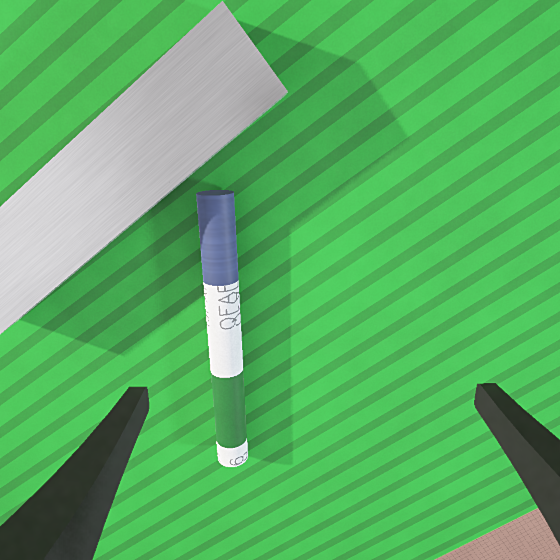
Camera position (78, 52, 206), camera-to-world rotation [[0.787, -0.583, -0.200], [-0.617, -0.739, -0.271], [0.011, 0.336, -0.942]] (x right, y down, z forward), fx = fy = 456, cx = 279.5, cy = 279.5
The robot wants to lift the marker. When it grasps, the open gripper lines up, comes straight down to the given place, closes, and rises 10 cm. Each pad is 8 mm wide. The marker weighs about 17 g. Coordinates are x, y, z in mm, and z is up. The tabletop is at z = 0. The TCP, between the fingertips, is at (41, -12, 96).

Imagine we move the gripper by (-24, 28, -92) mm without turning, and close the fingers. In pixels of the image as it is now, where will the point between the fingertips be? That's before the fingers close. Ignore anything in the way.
(220, 267)

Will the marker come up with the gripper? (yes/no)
yes

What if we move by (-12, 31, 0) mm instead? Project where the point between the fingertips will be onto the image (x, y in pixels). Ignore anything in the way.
(208, 341)

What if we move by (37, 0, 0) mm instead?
(424, 320)

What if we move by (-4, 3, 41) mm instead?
(305, 513)

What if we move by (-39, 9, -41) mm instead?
(208, 371)
